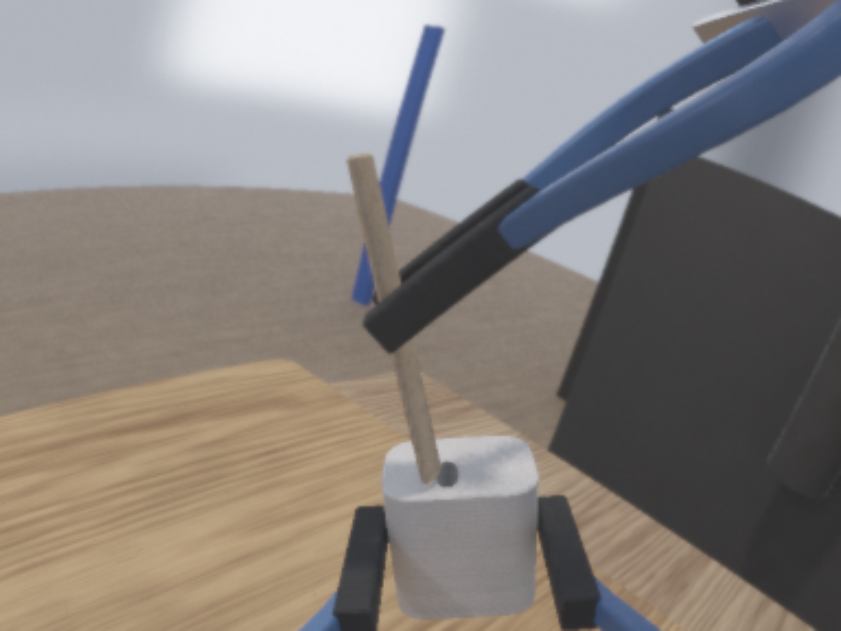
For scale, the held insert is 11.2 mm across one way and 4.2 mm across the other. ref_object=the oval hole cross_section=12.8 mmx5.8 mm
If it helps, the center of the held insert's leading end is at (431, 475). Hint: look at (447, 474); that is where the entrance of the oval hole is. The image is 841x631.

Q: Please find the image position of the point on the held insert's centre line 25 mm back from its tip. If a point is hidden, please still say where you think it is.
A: (409, 380)

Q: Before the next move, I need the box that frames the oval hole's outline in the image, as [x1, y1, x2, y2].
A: [435, 461, 458, 487]

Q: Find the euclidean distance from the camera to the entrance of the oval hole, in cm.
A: 15.6 cm

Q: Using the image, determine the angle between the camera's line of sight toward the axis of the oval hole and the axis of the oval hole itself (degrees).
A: 59°

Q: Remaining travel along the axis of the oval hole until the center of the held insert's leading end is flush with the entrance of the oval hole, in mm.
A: 1.1 mm

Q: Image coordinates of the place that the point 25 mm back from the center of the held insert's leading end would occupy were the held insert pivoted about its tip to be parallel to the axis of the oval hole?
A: (424, 380)

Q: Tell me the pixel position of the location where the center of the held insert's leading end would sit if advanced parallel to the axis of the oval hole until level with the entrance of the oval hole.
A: (432, 479)

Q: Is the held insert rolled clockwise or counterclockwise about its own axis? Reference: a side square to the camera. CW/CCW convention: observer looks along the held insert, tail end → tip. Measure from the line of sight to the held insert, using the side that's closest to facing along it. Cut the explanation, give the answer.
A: clockwise

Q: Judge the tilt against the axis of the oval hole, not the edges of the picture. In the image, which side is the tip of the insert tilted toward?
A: Right

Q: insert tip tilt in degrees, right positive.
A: 7

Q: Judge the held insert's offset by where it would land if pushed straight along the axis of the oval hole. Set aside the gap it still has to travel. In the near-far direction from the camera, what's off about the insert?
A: It's too near the camera.

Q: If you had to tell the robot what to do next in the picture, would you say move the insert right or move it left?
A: I'd say move it right.

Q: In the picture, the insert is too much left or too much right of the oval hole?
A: Too much left

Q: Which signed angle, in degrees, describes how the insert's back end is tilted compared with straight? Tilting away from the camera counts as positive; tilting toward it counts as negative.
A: +4°

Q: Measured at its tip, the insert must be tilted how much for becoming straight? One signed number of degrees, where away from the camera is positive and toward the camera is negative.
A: +4°

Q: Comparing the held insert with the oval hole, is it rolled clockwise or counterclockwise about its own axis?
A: clockwise
